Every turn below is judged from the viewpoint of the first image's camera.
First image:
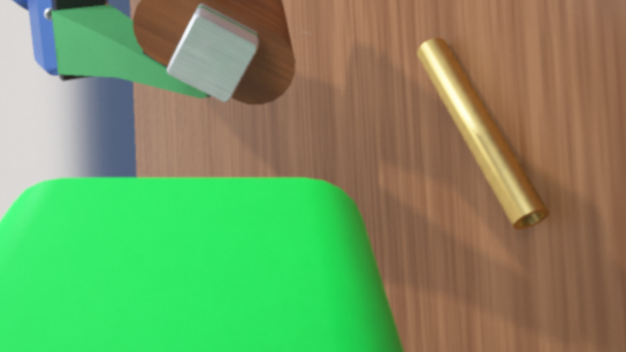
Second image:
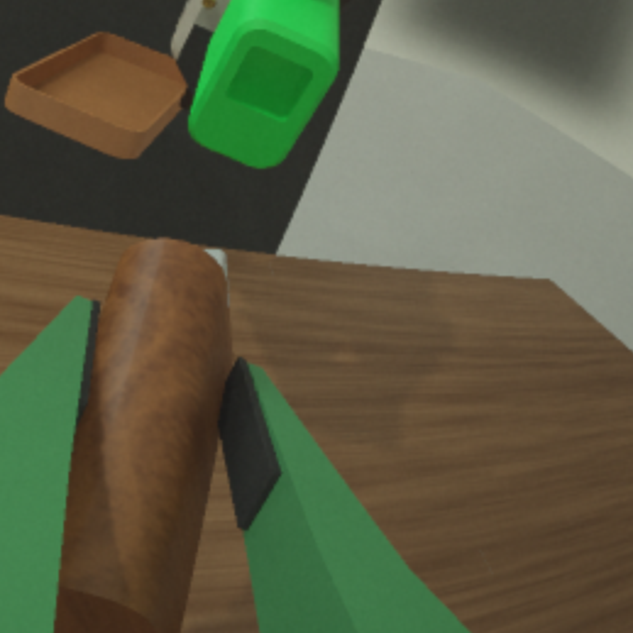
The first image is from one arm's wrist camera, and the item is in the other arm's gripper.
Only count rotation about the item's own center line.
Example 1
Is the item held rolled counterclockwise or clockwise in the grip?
clockwise
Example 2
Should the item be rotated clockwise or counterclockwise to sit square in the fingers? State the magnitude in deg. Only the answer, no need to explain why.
counterclockwise, 28°
